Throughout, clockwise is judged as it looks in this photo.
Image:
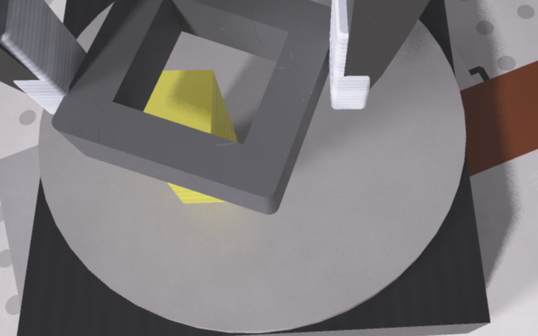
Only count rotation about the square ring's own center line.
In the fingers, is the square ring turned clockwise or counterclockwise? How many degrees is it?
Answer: 20 degrees clockwise
